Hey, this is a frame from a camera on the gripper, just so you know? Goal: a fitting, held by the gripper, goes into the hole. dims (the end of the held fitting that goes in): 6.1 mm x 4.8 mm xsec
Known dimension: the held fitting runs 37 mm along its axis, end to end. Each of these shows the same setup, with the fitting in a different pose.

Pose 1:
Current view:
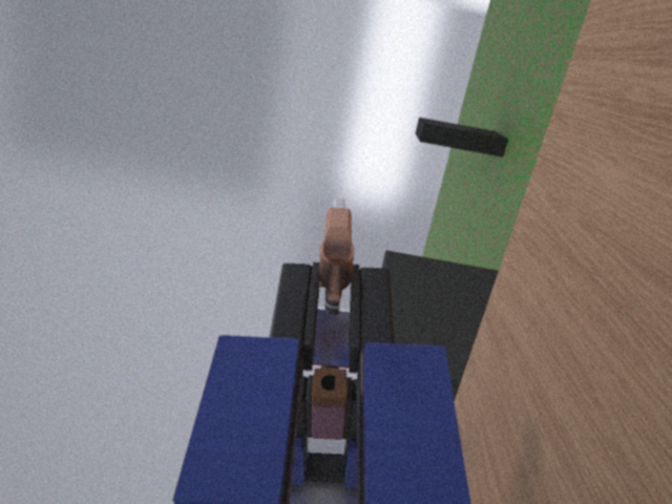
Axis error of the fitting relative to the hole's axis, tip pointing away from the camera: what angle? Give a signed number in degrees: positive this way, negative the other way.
0.0
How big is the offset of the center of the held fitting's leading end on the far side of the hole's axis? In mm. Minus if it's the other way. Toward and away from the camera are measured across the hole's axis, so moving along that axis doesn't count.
0

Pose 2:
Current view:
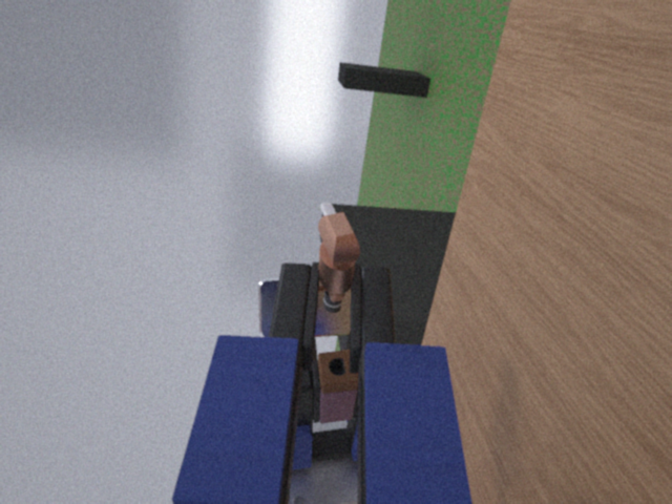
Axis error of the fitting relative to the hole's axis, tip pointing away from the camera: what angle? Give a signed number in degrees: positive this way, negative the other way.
0.5
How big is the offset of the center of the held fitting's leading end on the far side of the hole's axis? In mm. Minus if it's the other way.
7

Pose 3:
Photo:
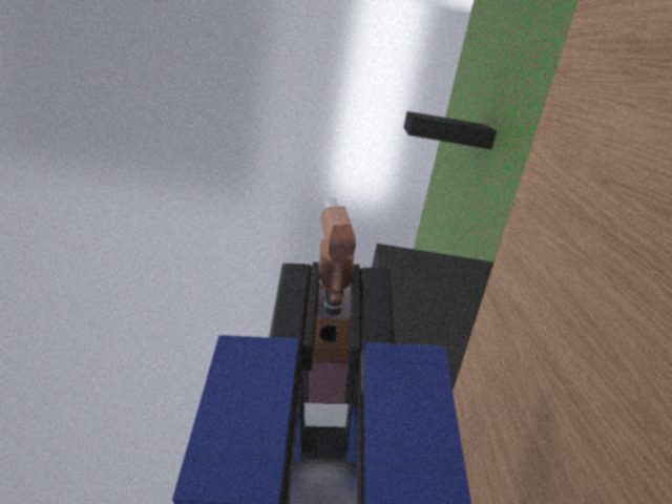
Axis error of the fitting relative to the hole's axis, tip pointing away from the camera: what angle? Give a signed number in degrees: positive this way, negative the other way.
-1.7
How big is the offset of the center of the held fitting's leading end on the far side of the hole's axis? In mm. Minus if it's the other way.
3

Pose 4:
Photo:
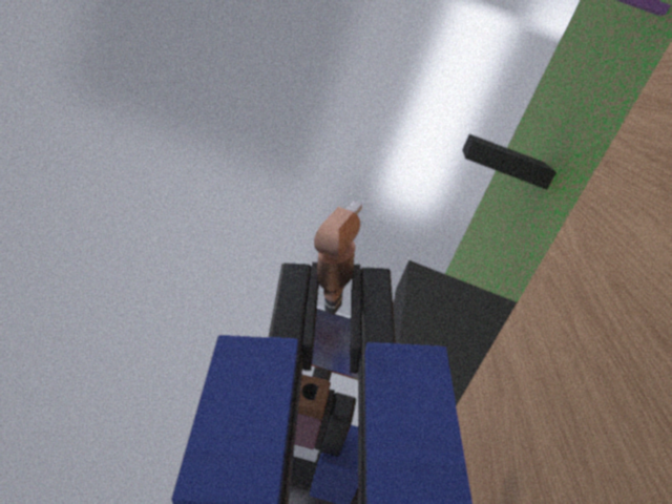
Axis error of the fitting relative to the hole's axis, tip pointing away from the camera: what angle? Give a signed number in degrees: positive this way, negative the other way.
-0.4
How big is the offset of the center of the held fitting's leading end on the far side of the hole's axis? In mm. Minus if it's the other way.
5

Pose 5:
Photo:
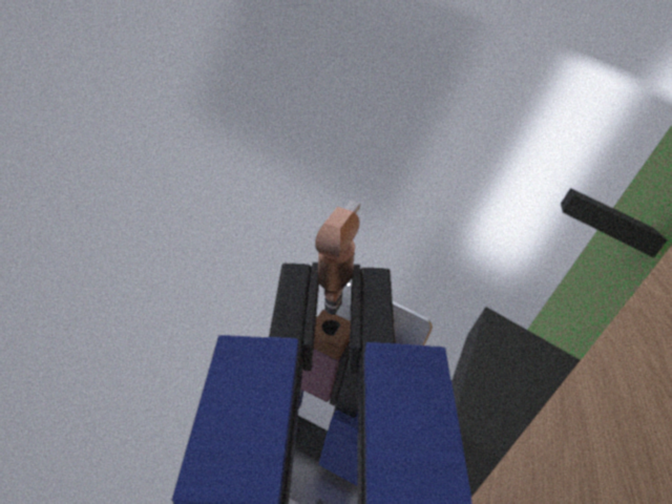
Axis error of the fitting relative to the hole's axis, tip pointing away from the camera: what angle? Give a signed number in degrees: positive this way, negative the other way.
2.3
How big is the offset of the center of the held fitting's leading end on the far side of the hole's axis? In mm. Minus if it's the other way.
-2

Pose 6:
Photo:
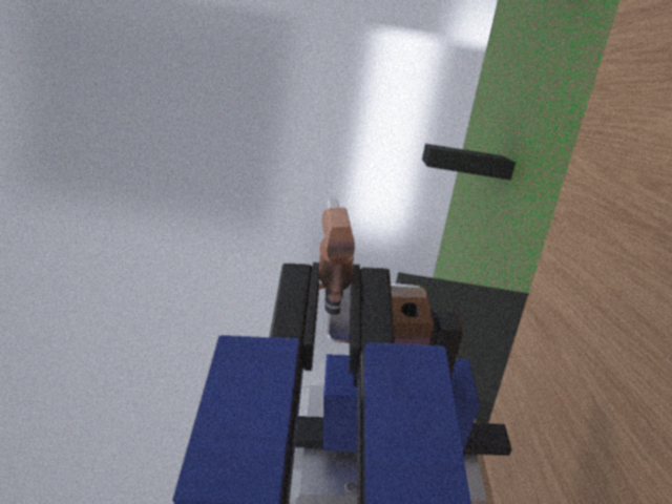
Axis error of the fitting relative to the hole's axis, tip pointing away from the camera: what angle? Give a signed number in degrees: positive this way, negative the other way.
3.9
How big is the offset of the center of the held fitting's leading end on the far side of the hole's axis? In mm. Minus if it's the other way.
-7
